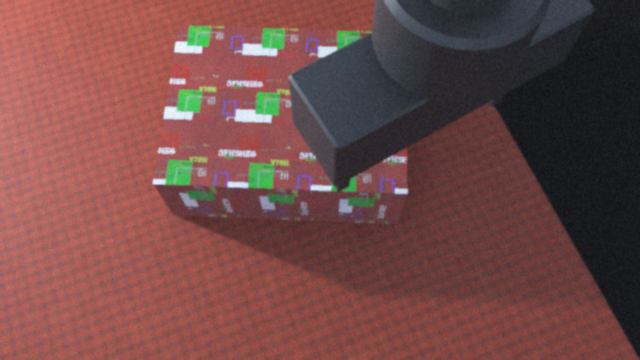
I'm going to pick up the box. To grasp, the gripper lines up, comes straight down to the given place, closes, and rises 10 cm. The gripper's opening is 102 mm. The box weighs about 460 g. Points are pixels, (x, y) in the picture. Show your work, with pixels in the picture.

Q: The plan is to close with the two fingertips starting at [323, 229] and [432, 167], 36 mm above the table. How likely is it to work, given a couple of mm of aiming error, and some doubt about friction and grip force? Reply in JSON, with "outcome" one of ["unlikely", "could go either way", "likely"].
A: Way in: clear.
The fingers overlap it by 32 mm from their tips.
They meet a corner or a slope.
That's too steep for friction to hold.
Answer: {"outcome": "unlikely"}
